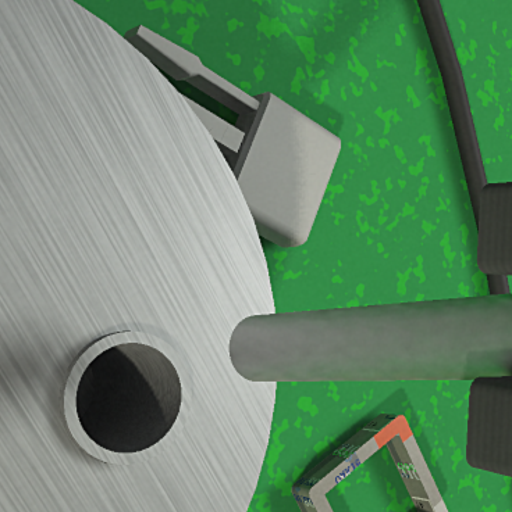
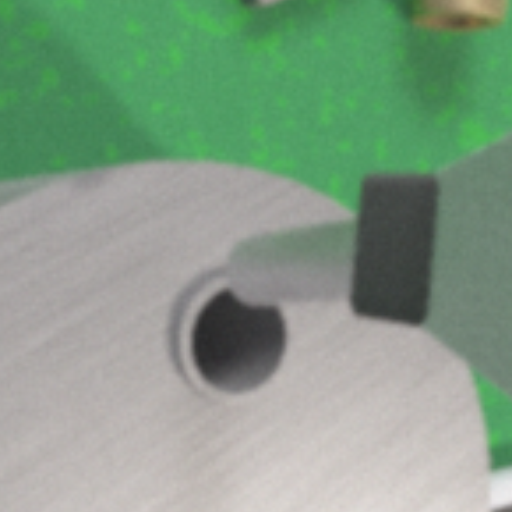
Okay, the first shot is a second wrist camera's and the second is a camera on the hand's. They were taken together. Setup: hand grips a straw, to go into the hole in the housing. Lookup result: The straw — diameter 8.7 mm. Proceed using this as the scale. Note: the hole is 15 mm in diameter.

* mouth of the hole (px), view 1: (130, 397)
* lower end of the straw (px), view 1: (257, 348)
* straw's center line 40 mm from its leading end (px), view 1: (487, 337)
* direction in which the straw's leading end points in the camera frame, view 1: [-0.74, 0.07, 0.67]
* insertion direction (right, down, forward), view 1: [-0.68, 0.03, 0.73]
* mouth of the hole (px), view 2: (240, 339)
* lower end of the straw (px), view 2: (258, 270)
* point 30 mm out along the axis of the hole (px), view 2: (363, 357)
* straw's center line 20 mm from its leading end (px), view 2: (341, 260)
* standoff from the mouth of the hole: 16 mm
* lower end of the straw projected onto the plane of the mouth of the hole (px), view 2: (198, 267)
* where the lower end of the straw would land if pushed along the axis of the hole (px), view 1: (196, 346)
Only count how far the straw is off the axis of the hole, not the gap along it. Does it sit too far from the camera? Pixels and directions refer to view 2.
No.
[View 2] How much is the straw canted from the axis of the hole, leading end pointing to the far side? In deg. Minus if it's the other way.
3
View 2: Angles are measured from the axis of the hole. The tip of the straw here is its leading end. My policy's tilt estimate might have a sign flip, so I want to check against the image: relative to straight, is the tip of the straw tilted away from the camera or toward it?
The tip is tilted away from the camera.
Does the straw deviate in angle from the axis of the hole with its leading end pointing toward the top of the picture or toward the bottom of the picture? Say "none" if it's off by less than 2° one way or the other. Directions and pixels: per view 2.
down
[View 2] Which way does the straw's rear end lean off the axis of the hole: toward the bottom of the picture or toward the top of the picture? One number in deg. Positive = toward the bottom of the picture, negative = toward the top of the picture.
-4
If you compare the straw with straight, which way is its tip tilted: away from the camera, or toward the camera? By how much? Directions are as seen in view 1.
Toward the camera, 4 degrees
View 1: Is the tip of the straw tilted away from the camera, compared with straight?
No
